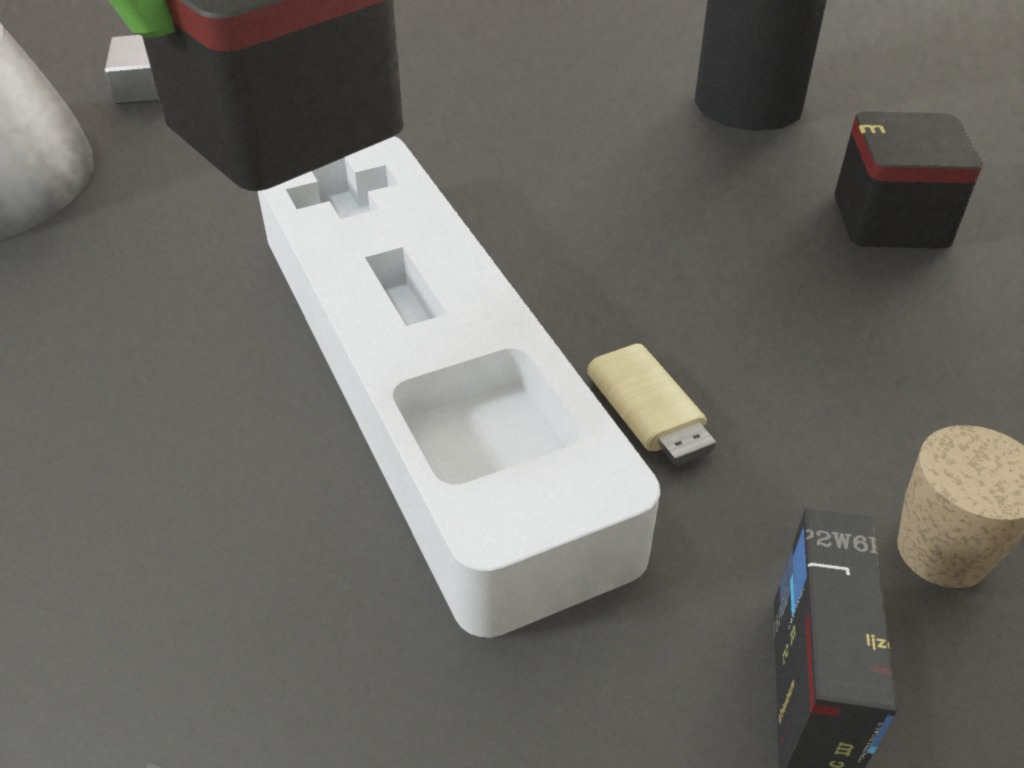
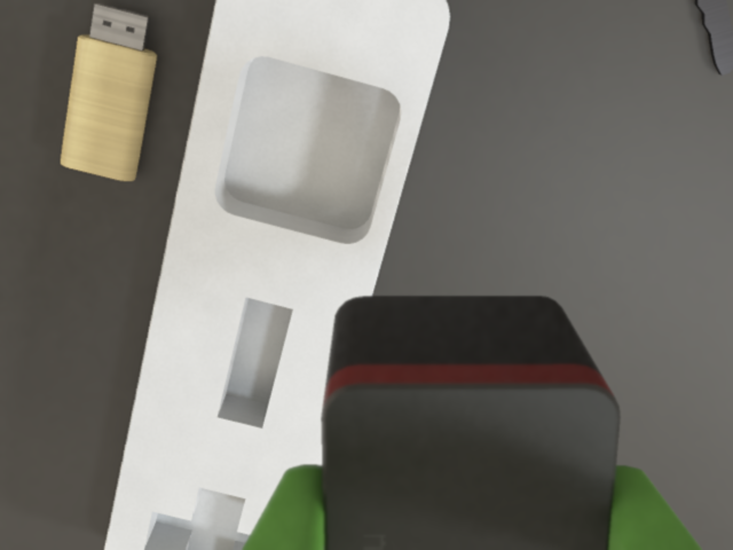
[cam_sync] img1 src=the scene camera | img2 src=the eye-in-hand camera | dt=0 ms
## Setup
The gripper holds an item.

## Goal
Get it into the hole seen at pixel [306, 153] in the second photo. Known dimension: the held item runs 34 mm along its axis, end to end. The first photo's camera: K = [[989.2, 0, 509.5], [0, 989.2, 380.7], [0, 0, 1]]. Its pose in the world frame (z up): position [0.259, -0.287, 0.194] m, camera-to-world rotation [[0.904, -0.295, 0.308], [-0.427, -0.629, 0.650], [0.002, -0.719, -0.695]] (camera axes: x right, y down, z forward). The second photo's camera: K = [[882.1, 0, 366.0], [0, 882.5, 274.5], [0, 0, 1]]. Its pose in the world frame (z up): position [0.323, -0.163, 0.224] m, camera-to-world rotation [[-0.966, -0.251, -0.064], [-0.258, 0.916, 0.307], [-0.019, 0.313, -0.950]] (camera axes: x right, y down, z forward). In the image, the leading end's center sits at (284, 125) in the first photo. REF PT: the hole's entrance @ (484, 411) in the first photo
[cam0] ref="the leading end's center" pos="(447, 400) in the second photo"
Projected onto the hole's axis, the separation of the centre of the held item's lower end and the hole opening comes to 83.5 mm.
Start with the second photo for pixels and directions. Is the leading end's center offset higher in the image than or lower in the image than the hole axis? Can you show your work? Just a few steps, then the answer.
Leading end at (447, 400), hole at (306, 153)
Gap along the axis ≈ 83.5 mm
Pushed straight in, it lands at (425, 254)
Its miss has a component of 101.1 px toward the bottom of the picture
Scale that way ≈ 3.87 px/mm
Offset = 101.1 / 3.87 = 26.1 mm
Answer: lower
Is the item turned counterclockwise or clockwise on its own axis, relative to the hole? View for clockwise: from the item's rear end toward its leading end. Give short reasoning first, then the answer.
Across its leading end, its midline runs from (338, 401) to (557, 400)
Matched to the hole, that would run from (342, 374) to (551, 426)
So it's rolled about 15° counterclockwise
Answer: counterclockwise
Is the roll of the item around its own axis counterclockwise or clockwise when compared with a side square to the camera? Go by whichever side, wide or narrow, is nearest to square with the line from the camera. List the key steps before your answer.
Across its leading end, its midline runs from (338, 401) to (557, 400)
Square to the camera, that would run from (340, 418) to (556, 383)
So it's rolled about 10° clockwise
Answer: clockwise
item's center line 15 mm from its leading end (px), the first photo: (272, 56)
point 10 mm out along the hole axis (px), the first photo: (484, 384)
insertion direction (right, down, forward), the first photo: [0.00, 0.72, 0.69]
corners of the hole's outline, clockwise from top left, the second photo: (244, 50), (407, 94), (364, 249), (210, 209)
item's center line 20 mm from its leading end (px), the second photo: (458, 461)
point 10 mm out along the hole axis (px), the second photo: (303, 160)
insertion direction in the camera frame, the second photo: [0.02, -0.31, 0.95]
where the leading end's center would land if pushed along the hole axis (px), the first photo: (333, 409)
